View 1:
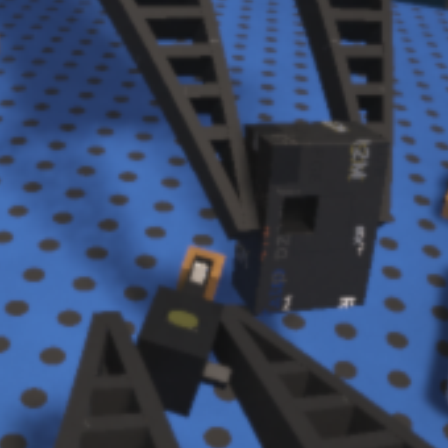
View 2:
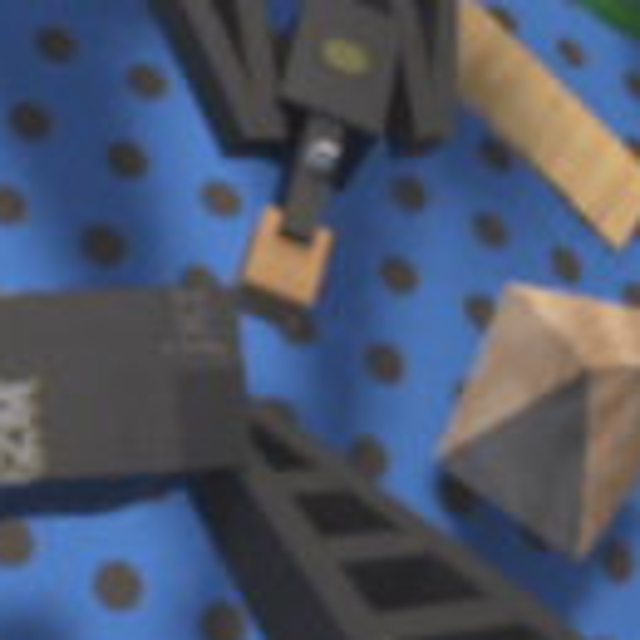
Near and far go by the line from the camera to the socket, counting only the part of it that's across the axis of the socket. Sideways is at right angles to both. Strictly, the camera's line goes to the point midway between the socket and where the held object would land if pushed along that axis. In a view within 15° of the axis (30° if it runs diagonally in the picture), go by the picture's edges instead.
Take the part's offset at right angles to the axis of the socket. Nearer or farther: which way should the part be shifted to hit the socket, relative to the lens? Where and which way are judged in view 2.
Nearer
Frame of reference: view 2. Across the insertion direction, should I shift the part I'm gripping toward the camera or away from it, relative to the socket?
I should shift it toward the camera.
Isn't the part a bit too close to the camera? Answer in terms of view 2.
No
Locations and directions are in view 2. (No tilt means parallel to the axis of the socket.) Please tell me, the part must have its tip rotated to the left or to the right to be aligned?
To the right.
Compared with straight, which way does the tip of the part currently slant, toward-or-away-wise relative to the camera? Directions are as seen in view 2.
Toward the camera
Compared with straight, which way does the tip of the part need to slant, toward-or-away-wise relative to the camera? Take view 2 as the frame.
Away from the camera
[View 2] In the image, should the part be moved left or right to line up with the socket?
Left
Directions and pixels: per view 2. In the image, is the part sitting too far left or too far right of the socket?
Right
